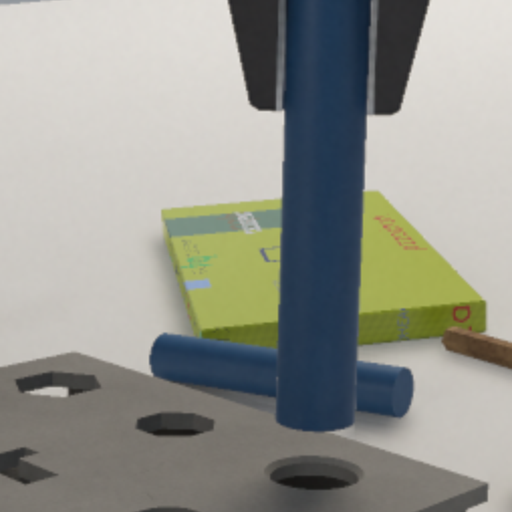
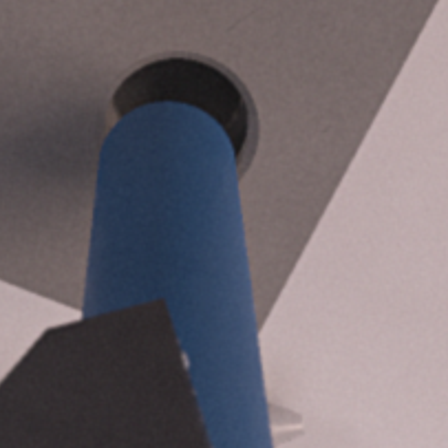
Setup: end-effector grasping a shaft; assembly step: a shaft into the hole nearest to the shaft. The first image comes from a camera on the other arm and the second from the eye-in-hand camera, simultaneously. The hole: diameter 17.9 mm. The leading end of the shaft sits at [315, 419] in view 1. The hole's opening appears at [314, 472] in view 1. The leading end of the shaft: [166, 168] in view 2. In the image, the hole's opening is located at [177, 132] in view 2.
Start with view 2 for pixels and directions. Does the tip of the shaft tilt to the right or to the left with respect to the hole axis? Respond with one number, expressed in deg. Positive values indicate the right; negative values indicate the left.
-1

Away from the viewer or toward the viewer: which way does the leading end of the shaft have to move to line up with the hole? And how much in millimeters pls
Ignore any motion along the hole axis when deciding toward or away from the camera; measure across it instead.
0.2 mm toward

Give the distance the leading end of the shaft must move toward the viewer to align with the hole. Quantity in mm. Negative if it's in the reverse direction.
0.2

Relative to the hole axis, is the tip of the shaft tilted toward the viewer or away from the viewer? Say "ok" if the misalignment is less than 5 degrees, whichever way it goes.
ok
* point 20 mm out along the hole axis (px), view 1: [317, 376]
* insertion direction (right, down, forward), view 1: [-0.04, 0.97, 0.24]
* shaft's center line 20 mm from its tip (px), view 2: [167, 239]
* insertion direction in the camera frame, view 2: [0.01, -0.50, 0.87]
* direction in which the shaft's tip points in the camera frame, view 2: [0.00, -0.50, 0.87]
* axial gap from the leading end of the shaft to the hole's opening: 11.4 mm
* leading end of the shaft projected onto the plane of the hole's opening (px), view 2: [167, 133]
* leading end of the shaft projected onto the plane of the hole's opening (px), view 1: [313, 474]
